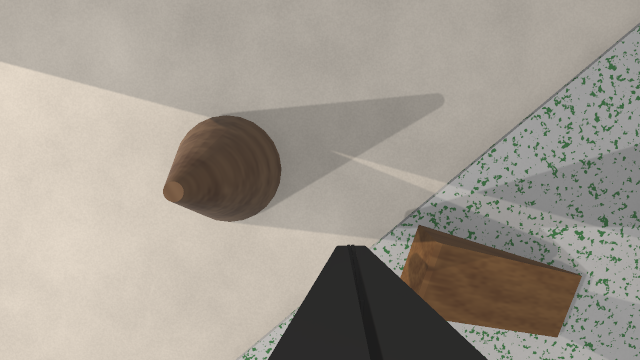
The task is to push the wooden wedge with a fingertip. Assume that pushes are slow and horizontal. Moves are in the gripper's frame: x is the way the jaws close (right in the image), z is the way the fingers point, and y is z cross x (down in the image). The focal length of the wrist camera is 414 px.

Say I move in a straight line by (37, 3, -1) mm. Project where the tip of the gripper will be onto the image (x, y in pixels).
(455, 260)

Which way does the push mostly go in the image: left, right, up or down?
right

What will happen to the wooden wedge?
It slides, and turns clockwise by about 10° (seen from above).

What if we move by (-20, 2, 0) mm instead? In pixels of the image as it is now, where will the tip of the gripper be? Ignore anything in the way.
(294, 255)

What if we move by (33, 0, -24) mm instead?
(469, 287)
